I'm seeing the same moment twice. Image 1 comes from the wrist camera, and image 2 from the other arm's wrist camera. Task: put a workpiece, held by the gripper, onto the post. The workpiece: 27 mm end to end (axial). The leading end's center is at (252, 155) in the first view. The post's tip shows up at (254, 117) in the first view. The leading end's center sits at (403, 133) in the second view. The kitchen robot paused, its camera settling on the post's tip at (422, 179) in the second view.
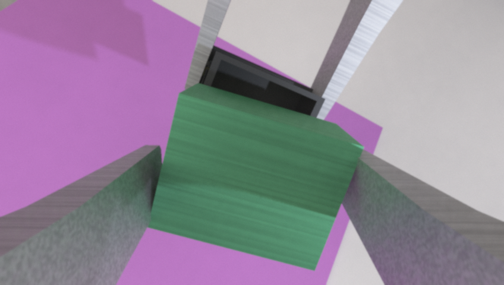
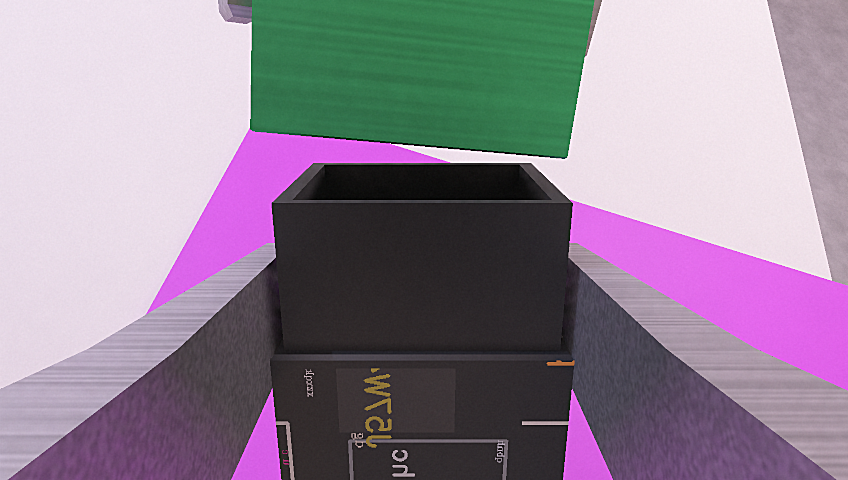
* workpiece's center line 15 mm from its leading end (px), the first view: (252, 171)
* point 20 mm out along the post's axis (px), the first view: (263, 131)
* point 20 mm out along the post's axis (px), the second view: (422, 38)
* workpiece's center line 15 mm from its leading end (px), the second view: (412, 38)
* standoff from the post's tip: 5.5 mm
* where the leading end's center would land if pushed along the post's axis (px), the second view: (404, 166)
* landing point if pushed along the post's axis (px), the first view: (250, 150)
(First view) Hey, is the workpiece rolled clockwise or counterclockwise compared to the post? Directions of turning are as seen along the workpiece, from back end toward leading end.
counterclockwise
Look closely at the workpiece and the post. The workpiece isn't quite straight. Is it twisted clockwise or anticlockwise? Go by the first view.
anticlockwise
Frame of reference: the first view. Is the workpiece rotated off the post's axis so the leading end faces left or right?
right
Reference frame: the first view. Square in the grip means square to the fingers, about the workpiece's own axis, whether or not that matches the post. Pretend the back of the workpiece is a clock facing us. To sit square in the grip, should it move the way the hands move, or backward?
It should move backward, 15.9°.
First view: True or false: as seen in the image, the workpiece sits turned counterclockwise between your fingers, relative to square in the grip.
False
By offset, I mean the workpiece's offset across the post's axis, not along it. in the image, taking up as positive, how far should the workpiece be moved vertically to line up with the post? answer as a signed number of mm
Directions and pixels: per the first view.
+11.2 mm
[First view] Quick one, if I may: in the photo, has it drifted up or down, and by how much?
Down, 11.2 mm
